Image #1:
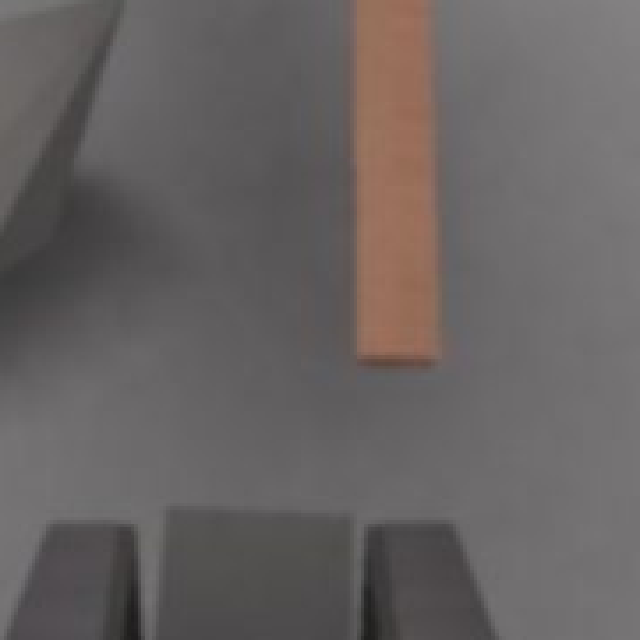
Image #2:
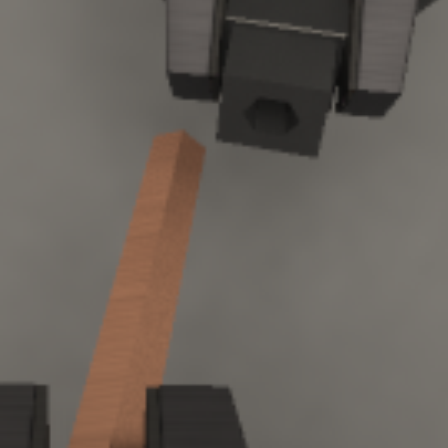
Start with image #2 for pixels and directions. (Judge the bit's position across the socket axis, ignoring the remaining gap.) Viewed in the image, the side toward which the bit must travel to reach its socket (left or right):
Right
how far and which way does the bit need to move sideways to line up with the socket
13.2 mm right
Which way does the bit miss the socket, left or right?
left
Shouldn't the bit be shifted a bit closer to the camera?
No
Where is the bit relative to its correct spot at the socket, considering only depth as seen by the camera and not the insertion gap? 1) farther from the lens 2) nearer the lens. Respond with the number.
2
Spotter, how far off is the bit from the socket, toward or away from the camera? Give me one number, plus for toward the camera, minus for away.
+4.4 mm
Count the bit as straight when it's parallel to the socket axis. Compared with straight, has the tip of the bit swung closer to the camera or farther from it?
farther
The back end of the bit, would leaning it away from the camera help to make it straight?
Yes
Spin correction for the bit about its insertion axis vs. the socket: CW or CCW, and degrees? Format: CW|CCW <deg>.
CW 23.9
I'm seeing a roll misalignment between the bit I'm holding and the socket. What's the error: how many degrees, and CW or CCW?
23.9° CCW
